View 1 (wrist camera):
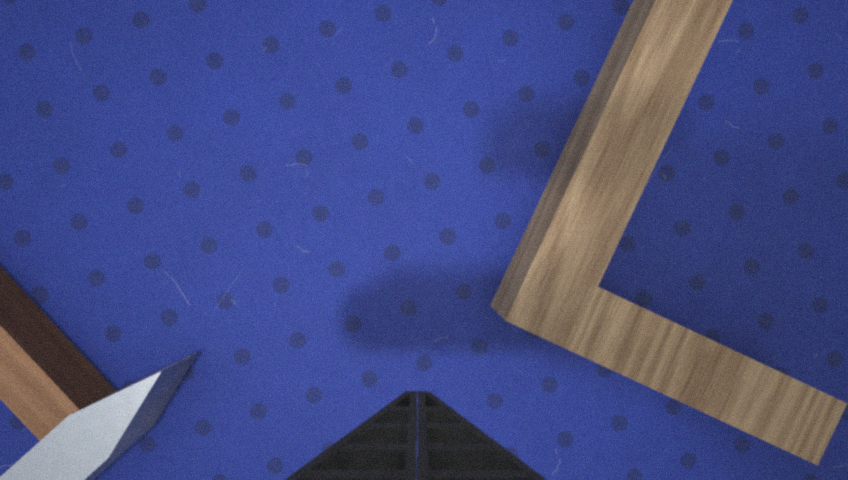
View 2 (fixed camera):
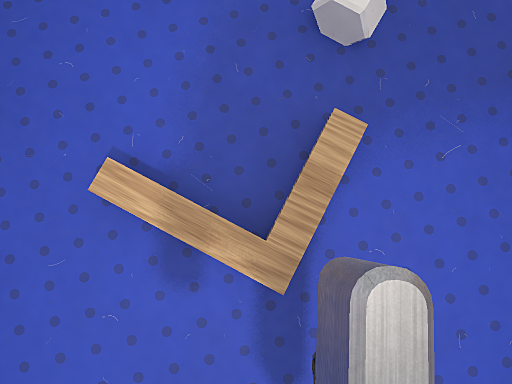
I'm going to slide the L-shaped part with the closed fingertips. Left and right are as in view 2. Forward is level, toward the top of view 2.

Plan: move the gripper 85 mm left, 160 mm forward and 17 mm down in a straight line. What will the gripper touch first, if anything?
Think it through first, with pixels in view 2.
Path of the gripper's tip: (316, 362) to (195, 130)
Height above the table: 56 mm to 40 mm
Nothing is in the way.
Answer: Nothing
